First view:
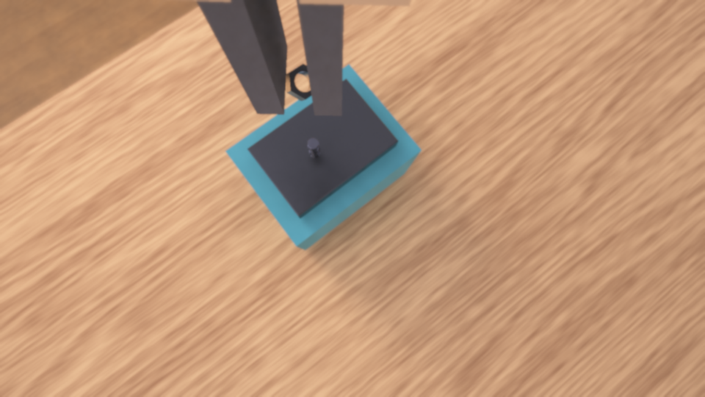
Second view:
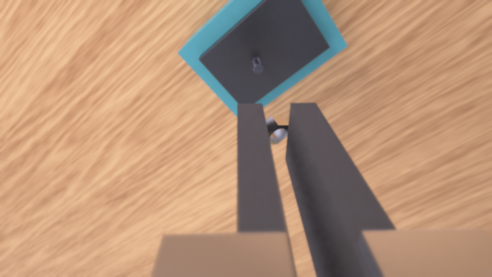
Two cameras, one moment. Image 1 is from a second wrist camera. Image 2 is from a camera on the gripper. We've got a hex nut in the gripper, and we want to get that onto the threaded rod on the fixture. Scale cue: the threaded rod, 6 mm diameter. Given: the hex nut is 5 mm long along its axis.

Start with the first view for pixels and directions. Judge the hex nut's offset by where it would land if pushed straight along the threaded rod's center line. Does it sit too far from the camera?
No.
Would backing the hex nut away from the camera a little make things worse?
No
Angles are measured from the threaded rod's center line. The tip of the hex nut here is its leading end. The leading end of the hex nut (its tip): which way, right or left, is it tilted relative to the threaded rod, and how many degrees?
Left, 19.2°
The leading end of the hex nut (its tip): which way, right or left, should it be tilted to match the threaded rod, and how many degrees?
Right, 19.2°
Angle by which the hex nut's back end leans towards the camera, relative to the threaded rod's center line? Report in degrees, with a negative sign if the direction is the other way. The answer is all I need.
23.3
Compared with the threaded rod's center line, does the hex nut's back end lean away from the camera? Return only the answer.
no
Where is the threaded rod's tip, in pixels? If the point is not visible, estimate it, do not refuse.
(313,143)
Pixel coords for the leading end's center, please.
(299,83)
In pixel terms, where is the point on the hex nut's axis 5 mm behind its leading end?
(304,81)
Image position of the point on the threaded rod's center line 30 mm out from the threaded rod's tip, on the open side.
(308,120)
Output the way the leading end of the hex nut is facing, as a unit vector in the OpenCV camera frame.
[-0.42, -0.12, 0.90]
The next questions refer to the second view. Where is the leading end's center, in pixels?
(270,125)
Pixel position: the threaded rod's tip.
(258,69)
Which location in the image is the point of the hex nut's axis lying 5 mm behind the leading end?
(277,134)
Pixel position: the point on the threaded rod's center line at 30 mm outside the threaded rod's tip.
(262,87)
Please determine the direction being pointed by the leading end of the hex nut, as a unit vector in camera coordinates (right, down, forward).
[-0.42, -0.68, 0.60]
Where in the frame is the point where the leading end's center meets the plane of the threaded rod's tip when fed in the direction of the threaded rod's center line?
(258,72)
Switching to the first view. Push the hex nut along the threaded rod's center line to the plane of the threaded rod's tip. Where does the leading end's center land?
(313,146)
